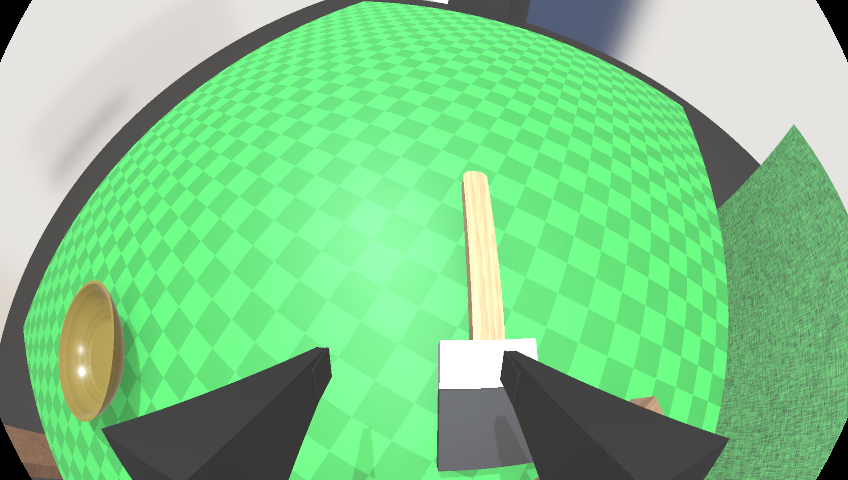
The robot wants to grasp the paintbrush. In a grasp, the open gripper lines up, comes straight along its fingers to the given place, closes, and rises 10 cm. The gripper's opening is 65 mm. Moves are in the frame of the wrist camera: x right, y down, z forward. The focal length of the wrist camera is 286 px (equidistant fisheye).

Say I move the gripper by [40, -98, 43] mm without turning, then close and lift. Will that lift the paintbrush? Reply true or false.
false

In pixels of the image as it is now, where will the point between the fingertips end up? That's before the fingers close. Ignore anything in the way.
[494, 142]
